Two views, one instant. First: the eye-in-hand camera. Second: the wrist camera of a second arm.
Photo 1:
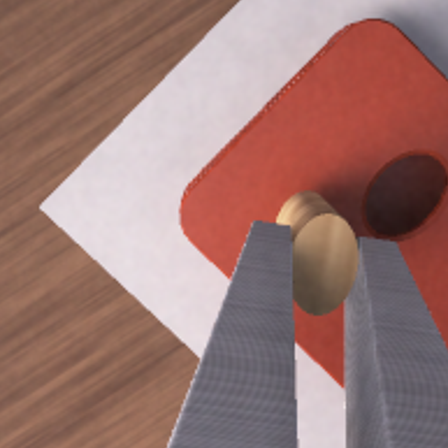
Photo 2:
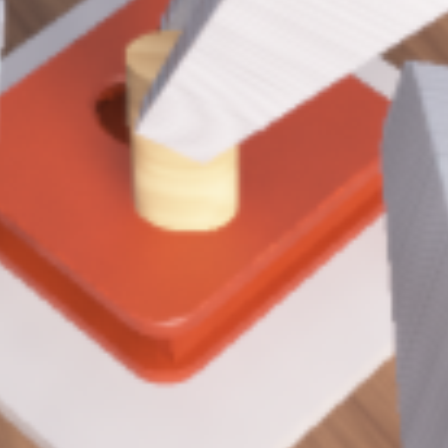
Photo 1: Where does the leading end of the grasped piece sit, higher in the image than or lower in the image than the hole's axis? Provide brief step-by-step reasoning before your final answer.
Tip at [303, 233], hole at [407, 195]
Gap along the axis ≈ 0.2 mm
Pushed straight in, it lands at [303, 233]
Its miss has a component of 36.6 px down in the image
Scale that way ≈ 6.3 px/mm
Offset = 36.6 / 6.3 = 5.8 mm
Answer: lower
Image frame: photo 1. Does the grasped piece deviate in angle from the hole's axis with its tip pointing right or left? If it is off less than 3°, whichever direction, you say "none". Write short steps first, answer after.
Tip at [303, 233]
20 mm back along its center line: [316, 254]
If it were straight, that would be at [315, 254]
The difference has a component of 1.2 px right
At about 7.13 px/mm, that's 1.2 / 7.13 = 0.2 mm
Its rear end leans asin(0.2 / 20) = 1° that way, so its tip points left
Answer: none
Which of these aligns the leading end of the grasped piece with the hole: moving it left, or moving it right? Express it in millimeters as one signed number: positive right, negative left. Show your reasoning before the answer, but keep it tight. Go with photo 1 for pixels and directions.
Tip at [303, 233], hole at [407, 195]
Gap along the axis ≈ 0.2 mm
Pushed straight in, it lands at [303, 233]
Its miss has a component of 104.1 px left
Scale that way ≈ 6.31 px/mm
Offset = 104.1 / 6.31 = 16.5 mm
Answer: 16.5
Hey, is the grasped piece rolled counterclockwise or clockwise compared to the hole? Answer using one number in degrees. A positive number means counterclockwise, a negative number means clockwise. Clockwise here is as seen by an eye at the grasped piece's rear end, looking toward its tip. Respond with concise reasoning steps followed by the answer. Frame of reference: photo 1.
Across its tip, its midline runs from [274, 229] to [331, 238]
Matched to the hole, that would run from [282, 213] to [323, 253]
So it's rolled about 35° counterclockwise
Answer: 35
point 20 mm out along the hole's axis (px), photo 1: [432, 212]
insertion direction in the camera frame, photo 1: [-0.08, -0.16, 0.98]
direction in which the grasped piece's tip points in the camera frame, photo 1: [-0.08, -0.16, 0.98]
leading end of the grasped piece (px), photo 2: [185, 203]
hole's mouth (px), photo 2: [142, 112]
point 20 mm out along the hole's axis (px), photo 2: [137, 11]
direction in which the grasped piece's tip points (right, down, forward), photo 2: [0.03, 0.69, 0.72]
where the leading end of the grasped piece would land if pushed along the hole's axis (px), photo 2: [185, 204]
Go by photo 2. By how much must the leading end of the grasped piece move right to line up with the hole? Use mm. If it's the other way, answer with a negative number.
-5.3
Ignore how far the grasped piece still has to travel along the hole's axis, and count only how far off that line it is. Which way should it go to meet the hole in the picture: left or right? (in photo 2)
Left
